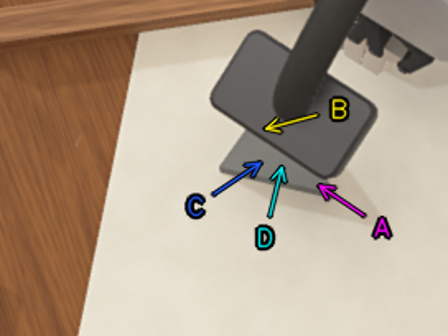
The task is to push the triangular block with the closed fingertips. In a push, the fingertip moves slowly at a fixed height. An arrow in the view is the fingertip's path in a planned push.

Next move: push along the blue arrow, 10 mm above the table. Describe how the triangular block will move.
It slides, and turns clockwise by about 20° (seen from above).
